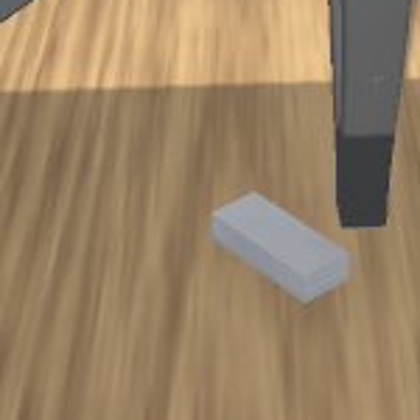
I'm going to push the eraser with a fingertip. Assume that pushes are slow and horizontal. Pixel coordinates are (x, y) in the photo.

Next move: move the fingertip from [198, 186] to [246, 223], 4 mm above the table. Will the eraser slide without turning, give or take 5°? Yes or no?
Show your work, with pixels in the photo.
In the photo, it goes mostly right.
The center of mass is at [278, 245].
The push's line passes through the center of mass.
Pushing right, through the center of mass, slides it with almost no turn.
Answer: Yes
